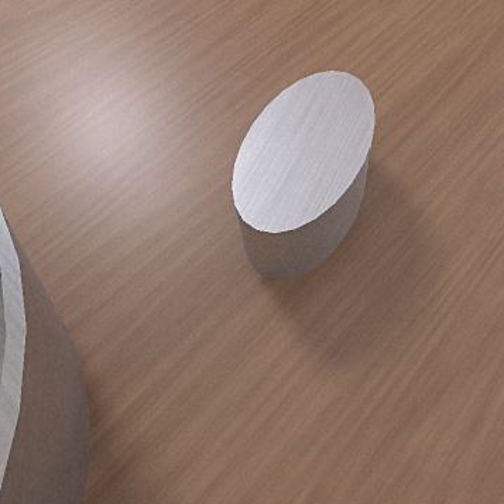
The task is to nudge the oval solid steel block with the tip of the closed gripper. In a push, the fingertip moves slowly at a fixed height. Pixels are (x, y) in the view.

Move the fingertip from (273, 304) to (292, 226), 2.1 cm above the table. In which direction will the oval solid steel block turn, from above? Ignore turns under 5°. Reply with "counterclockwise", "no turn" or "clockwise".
no turn
